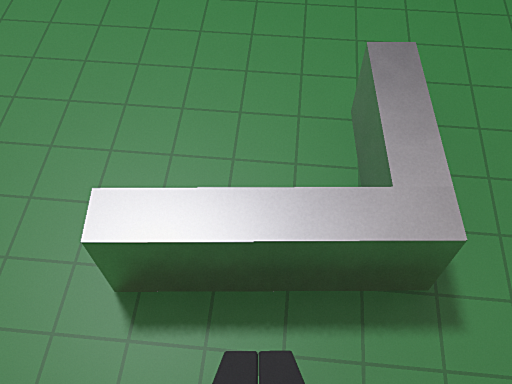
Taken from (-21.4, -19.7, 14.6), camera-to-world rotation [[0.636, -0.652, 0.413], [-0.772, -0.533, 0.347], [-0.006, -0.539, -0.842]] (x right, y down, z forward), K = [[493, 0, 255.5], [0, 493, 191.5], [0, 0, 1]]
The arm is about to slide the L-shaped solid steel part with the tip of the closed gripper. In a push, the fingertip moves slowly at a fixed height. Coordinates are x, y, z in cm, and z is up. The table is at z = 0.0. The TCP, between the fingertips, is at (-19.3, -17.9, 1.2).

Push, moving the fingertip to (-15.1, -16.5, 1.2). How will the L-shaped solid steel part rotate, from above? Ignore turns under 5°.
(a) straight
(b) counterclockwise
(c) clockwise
a
